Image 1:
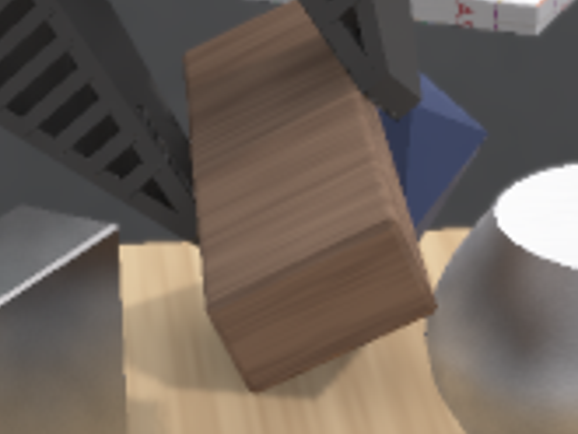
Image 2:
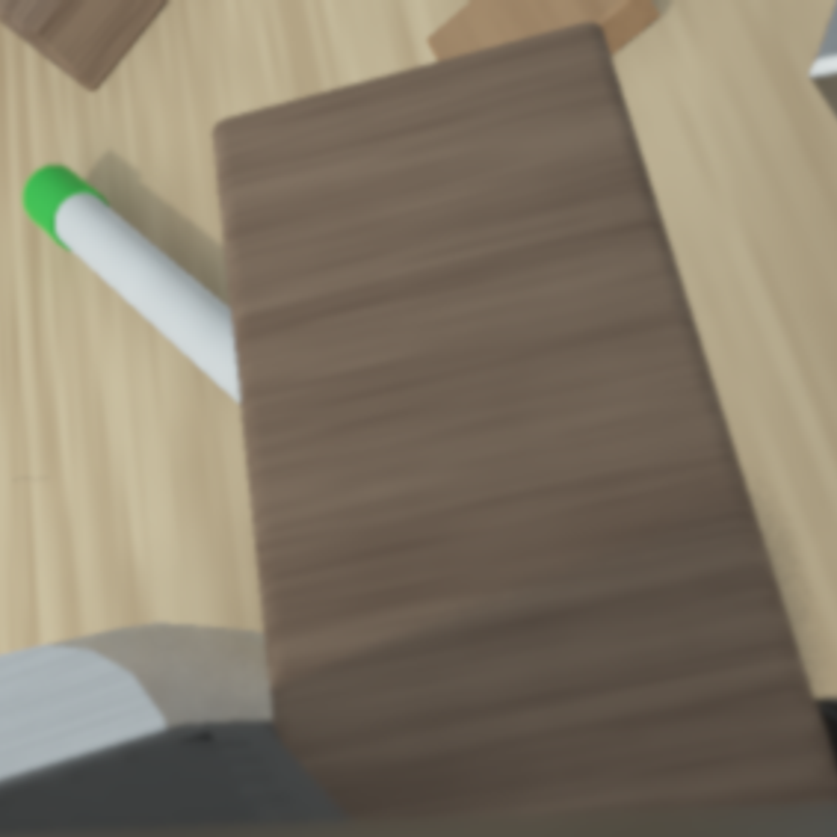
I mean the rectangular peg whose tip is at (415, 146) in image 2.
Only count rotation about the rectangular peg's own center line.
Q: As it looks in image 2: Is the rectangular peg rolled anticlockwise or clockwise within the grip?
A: anticlockwise
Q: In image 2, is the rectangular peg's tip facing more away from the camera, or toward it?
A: away
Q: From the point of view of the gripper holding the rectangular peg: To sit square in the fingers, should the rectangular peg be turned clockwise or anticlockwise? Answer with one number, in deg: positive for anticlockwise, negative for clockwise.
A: -15.2
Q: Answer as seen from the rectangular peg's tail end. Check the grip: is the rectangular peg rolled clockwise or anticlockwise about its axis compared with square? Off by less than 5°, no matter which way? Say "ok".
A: anticlockwise
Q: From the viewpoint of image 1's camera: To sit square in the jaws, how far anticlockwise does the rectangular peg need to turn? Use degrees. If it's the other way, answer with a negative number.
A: 15.2
